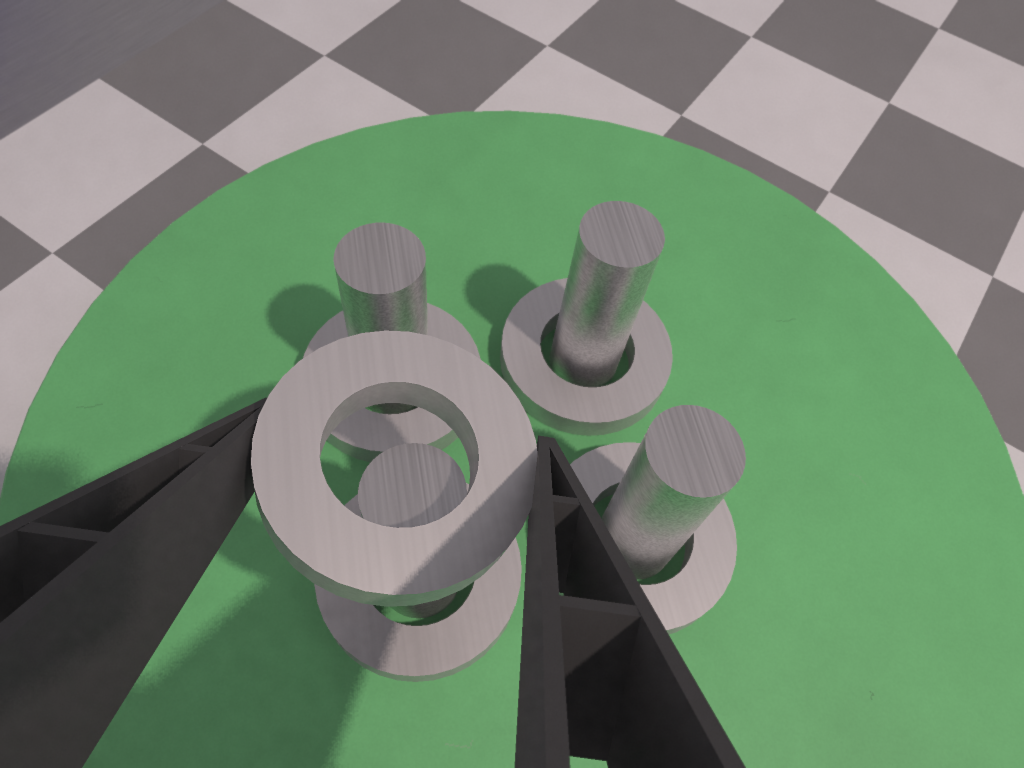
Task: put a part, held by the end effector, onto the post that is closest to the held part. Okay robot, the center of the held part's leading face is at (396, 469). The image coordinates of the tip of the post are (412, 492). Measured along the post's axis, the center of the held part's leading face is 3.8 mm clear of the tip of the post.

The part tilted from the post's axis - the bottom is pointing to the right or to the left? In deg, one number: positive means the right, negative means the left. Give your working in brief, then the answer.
Bottom at (396, 469)
10 mm back along its center line: (402, 446)
If it were straight, that would be at (392, 445)
The difference has a component of 9.6 px to the right
At about 6.19 px/mm, that's 9.6 / 6.19 = 1.6 mm
Its tail end leans asin(1.6 / 10) = 9° that way, so its bottom points to the left
So: -9
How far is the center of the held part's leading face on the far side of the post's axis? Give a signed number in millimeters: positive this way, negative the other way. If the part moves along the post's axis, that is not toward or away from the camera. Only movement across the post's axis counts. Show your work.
Bottom at (396, 469), post at (412, 492)
Gap along the axis ≈ 3.8 mm
Pushed straight on, it lands at (397, 478)
Its miss has a component of 15.6 px further from the camera
Scale that way ≈ 5.22 px/mm
Offset = 15.6 / 5.22 = 3.0 mm
So: 3.0
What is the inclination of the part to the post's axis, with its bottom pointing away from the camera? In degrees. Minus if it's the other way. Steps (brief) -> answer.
If it were straight, the part would be seen about 24° from end-on
It's seen about 23° from end-on
Its tail end leans 24 - 23 = 1° nearer to the camera, so its bottom points further from the camera
So: 1
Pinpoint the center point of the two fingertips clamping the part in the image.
(407, 443)
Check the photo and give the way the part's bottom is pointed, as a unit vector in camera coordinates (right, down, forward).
[-0.24, 0.48, 0.85]
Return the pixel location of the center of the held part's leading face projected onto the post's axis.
(412, 483)
